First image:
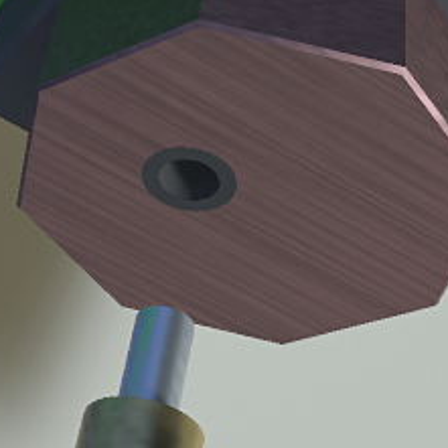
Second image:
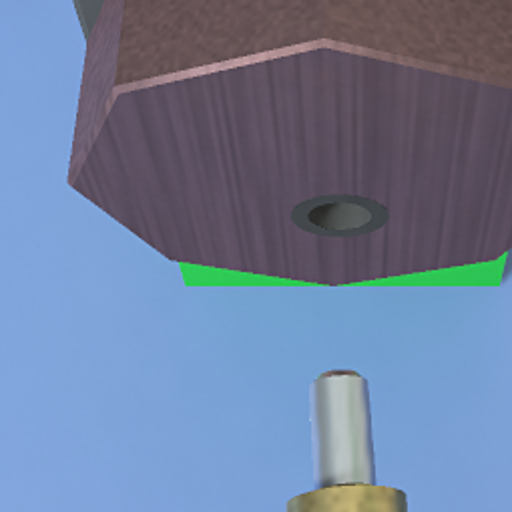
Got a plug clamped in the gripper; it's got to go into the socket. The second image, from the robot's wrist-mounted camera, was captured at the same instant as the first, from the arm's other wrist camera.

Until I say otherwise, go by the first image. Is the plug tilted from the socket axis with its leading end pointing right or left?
Right

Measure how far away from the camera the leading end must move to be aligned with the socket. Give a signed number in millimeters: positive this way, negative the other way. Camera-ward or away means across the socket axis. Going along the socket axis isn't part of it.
0.0

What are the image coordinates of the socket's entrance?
[189, 179]

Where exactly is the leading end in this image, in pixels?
[167, 314]

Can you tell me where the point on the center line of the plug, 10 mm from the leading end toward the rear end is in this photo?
[145, 416]

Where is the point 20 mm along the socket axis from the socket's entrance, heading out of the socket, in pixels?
[160, 351]

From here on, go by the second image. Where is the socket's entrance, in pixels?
[339, 216]

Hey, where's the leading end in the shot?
[338, 376]

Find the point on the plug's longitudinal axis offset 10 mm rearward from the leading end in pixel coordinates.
[345, 489]

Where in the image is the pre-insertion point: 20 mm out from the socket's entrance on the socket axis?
[338, 419]

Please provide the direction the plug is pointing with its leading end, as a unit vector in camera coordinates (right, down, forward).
[-0.07, -0.83, 0.56]

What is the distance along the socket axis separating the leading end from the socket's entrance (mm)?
16.1 mm

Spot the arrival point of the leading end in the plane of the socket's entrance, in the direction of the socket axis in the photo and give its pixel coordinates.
[339, 215]

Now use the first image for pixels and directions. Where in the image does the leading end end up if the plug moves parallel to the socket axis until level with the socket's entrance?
[189, 180]
